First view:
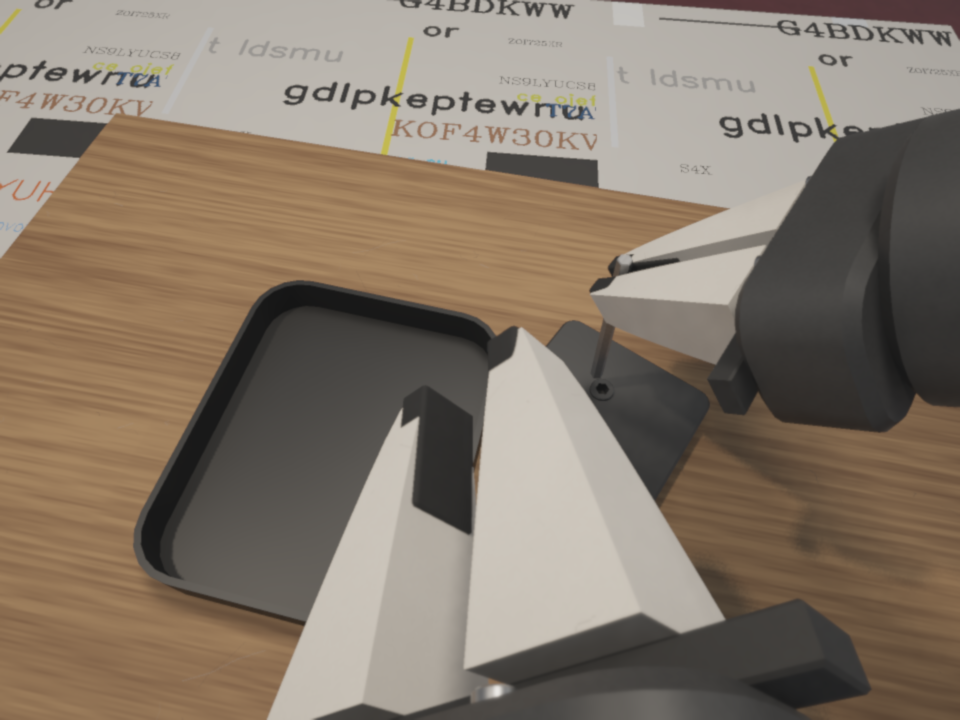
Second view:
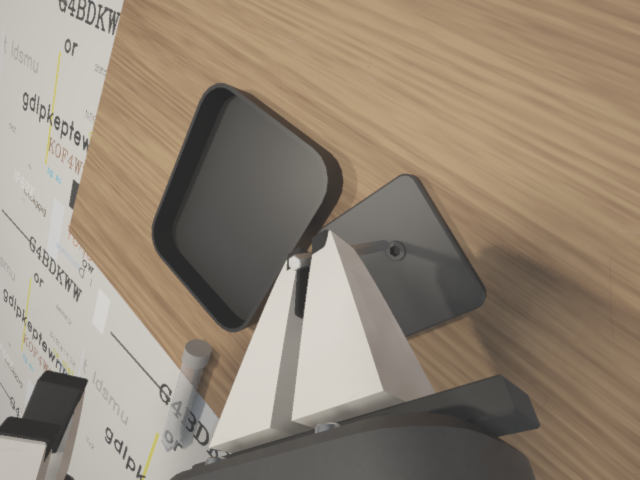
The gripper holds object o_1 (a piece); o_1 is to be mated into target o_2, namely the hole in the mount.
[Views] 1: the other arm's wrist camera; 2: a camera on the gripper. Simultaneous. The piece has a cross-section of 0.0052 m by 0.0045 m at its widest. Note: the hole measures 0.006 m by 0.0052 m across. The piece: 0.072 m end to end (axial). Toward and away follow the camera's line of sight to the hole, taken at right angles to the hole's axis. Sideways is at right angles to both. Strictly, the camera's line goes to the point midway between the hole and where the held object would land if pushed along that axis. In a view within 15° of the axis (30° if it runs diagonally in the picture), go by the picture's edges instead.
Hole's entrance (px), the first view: [602, 388]
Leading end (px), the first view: [596, 374]
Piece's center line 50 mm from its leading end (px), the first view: [614, 301]
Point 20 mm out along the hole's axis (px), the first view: [612, 364]
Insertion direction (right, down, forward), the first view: [-0.03, 0.52, 0.85]
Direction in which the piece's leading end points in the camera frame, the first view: [0.03, 0.53, 0.85]
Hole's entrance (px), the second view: [394, 251]
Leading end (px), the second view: [385, 244]
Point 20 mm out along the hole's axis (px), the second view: [380, 256]
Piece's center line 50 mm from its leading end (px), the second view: [330, 255]
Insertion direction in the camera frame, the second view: [0.51, -0.10, 0.86]
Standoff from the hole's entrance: 7.5 mm
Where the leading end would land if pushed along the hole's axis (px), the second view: [390, 243]
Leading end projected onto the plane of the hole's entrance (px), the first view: [593, 383]
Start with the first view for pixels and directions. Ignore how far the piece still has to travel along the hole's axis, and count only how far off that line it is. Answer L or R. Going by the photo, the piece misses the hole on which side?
L
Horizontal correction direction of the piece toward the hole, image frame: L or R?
R
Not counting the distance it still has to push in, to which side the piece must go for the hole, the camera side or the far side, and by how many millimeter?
To the camera side, 0.9 mm.
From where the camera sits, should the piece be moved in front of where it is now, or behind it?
in front
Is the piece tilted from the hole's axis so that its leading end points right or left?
Right
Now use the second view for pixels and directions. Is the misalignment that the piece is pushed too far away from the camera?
Yes
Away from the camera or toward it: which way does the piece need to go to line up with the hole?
toward
